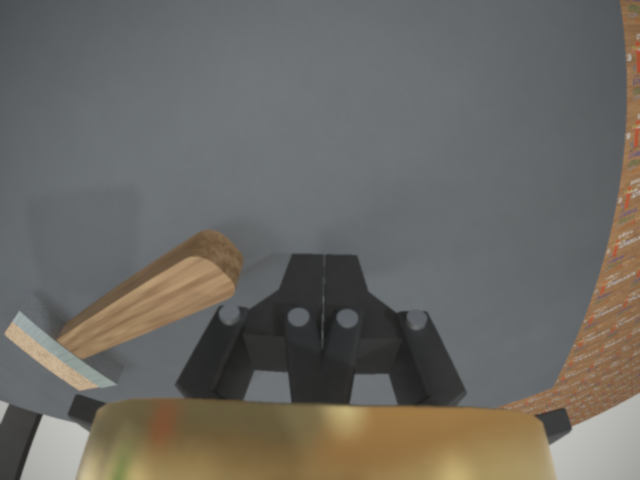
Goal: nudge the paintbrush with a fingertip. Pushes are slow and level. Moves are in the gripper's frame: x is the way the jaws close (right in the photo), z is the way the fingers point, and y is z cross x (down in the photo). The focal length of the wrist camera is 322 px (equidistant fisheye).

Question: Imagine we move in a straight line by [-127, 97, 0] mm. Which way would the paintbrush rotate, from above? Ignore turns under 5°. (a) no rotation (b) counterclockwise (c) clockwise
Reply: c
